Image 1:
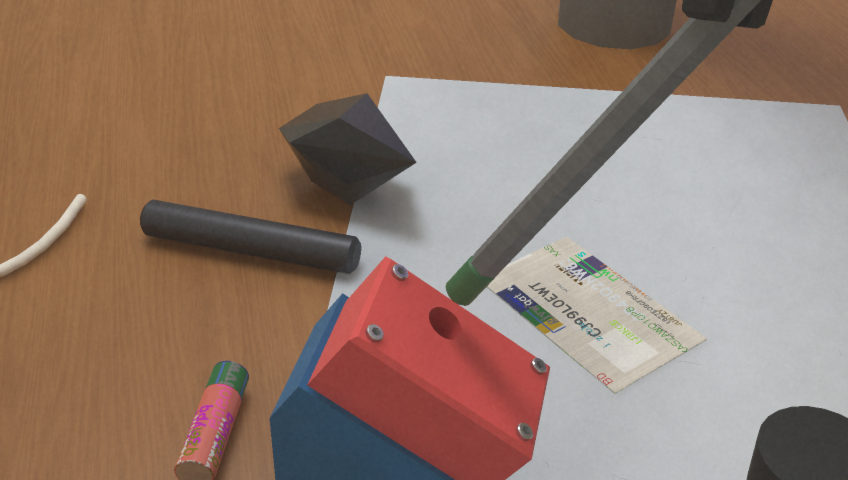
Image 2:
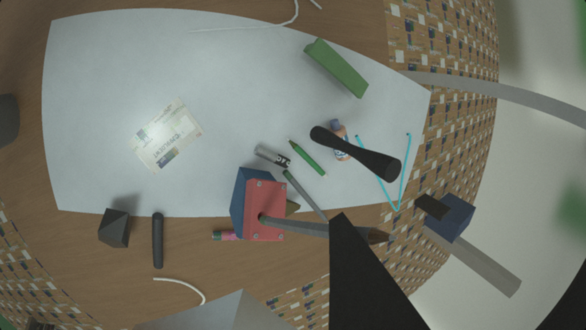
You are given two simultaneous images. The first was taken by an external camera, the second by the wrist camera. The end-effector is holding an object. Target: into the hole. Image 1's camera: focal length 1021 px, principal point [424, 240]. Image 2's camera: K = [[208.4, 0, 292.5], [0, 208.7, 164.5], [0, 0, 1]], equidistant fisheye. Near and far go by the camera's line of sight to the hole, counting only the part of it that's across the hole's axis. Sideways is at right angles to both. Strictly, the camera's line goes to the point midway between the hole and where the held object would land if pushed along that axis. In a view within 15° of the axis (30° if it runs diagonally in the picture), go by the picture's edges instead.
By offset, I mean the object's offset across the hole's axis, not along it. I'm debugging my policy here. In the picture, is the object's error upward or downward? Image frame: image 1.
Upward
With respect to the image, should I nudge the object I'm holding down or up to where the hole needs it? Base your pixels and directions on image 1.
down
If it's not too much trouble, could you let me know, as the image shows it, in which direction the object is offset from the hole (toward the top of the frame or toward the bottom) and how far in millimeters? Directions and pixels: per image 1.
Toward the top of the frame, 3.5 mm
